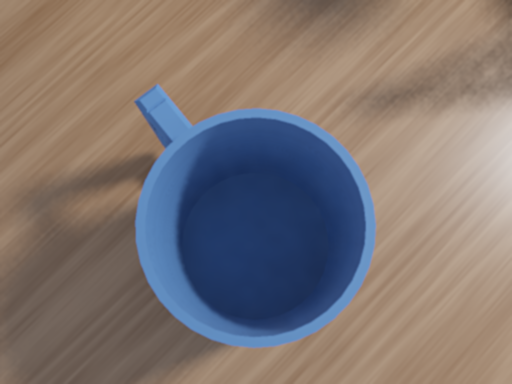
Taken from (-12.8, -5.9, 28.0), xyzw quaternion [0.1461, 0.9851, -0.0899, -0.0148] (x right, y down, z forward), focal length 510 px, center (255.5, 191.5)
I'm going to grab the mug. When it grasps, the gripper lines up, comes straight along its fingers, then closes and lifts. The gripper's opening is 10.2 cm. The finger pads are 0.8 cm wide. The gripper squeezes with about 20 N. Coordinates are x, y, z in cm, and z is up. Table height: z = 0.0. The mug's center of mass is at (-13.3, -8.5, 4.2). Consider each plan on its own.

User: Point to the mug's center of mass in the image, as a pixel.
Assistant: (247, 227)

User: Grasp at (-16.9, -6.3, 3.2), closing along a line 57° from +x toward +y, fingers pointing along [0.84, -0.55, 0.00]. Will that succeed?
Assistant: No

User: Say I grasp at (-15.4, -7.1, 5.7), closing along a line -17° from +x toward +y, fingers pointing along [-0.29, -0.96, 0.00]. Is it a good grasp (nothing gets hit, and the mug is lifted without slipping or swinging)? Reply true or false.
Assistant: false
